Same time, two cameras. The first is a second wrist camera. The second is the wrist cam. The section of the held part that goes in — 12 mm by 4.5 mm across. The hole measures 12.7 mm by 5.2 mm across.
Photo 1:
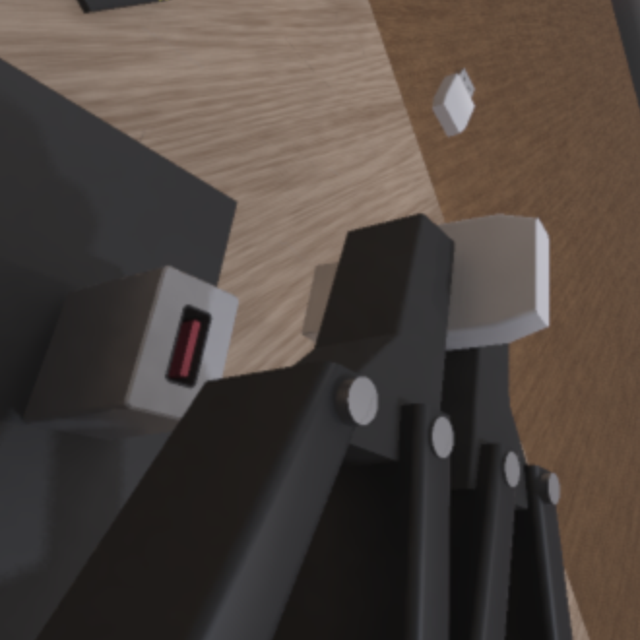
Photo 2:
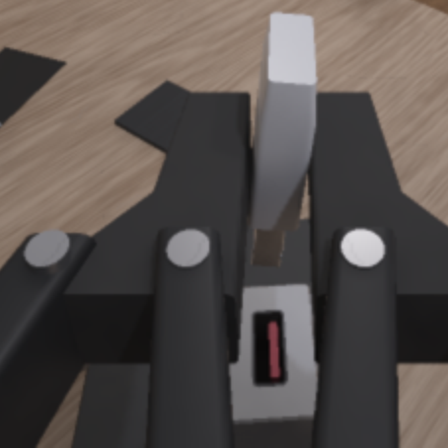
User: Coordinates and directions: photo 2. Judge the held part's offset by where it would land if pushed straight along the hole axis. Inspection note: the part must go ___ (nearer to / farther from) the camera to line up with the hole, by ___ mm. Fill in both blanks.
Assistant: Nearer to, 2.9 mm
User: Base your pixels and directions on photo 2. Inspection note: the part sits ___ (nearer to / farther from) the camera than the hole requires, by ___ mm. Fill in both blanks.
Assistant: Farther from, 2.9 mm
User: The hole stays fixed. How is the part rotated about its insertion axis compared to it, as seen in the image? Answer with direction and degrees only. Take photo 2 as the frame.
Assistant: clockwise 3 degrees
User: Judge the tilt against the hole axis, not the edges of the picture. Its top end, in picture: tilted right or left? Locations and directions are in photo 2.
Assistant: right
